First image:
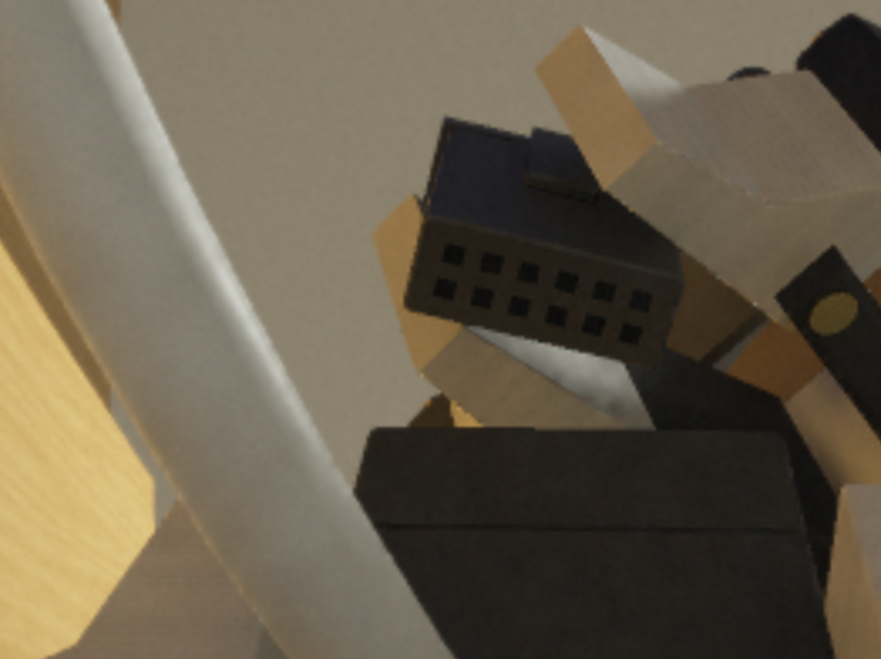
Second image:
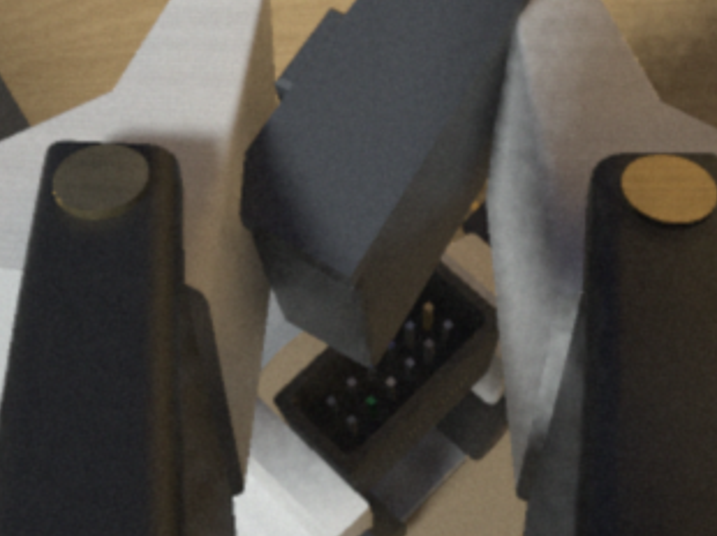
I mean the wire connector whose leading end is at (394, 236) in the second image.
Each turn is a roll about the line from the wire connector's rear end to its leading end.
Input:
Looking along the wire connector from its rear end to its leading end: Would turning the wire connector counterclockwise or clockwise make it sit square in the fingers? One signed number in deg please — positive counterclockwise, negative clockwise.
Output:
29

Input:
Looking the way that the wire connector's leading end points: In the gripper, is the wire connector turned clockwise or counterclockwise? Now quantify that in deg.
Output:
29 degrees clockwise

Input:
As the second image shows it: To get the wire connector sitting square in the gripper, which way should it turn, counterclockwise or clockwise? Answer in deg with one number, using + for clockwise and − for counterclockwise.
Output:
-29

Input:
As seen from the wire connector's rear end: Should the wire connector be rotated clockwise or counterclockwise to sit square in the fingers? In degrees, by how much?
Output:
29 degrees counterclockwise
